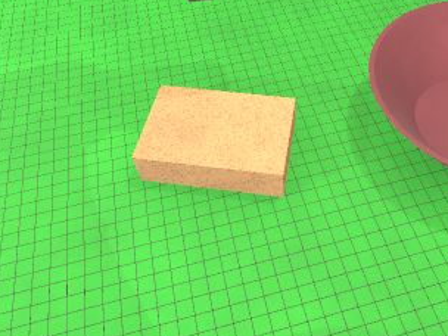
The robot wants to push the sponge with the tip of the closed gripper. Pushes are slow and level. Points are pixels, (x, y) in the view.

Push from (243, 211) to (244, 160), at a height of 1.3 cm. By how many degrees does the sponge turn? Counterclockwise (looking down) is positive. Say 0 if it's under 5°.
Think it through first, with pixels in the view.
In the view, it goes mostly up.
The center of mass is at (219, 138).
The push's line passes right of the center of mass.
Pushing up, right of the center of mass, turns it counterclockwise.
Answer: 19
